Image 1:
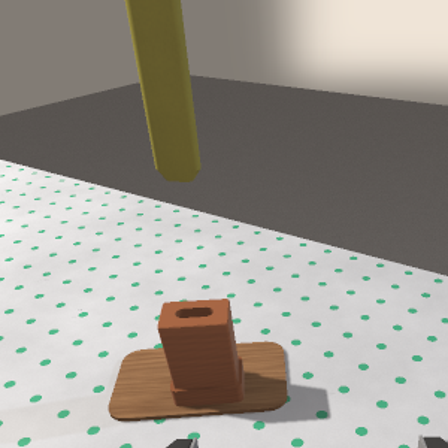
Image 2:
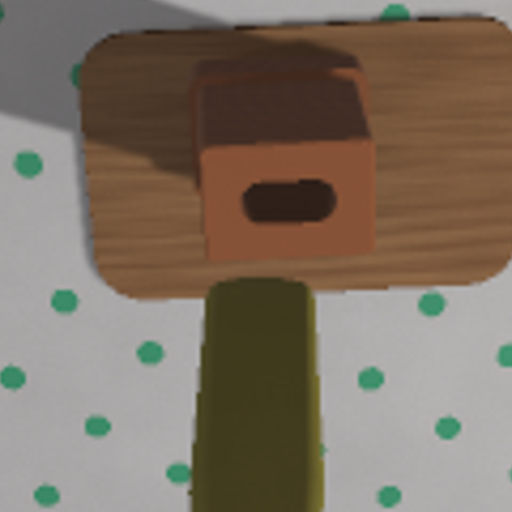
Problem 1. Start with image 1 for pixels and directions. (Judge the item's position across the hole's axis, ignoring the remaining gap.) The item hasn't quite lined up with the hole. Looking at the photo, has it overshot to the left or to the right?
It has overshot to the right.
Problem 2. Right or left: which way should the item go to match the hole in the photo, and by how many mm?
Left, 5.0 mm
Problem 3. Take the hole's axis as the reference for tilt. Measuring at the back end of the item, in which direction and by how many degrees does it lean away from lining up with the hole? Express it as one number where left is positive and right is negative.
-2°
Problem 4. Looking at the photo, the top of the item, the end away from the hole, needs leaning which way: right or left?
left
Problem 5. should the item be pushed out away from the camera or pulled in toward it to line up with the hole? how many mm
pushed out away from the camera, 11.5 mm
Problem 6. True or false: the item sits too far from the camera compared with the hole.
False
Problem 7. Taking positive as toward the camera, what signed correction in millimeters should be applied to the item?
-11.5 mm
